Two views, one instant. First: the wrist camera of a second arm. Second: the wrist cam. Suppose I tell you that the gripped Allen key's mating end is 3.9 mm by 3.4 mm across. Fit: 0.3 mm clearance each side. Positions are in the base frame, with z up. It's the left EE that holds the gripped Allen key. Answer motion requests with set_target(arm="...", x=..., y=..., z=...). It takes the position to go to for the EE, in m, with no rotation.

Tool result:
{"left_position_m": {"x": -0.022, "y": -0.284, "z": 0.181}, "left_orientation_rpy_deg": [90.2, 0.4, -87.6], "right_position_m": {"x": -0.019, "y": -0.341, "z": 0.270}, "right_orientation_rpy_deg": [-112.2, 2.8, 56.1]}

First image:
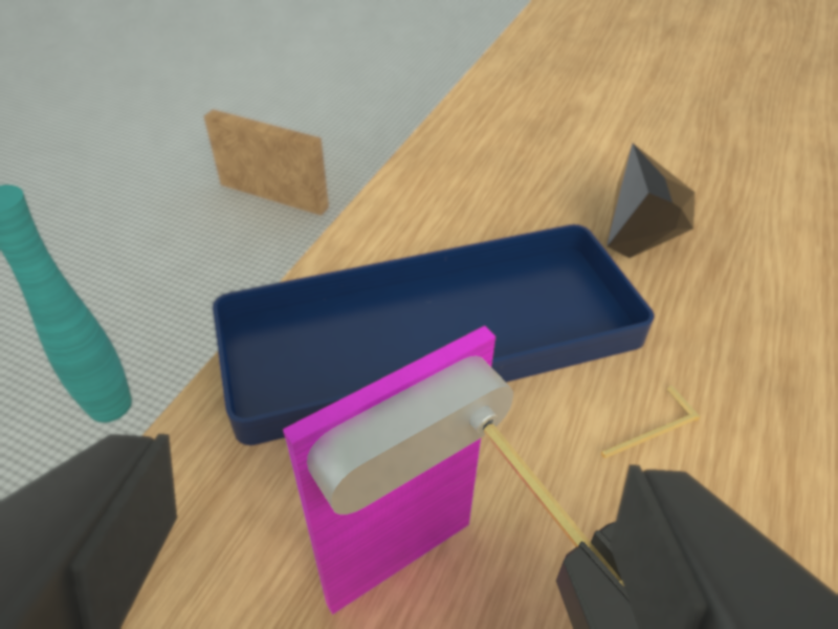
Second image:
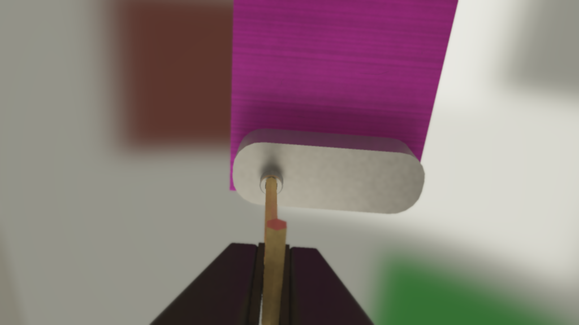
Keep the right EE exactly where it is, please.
set_target(arm="right", x=-0.019, y=-0.341, z=0.270)
